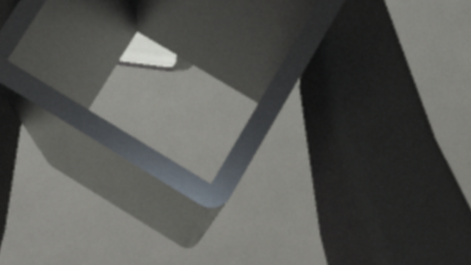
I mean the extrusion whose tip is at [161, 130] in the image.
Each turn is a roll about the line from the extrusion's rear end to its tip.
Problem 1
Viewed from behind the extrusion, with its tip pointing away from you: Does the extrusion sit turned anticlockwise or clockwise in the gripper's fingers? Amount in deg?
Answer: Clockwise, 30°
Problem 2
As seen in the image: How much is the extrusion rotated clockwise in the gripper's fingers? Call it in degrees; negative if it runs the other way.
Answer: 30
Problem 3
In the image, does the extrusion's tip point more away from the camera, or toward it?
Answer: Away
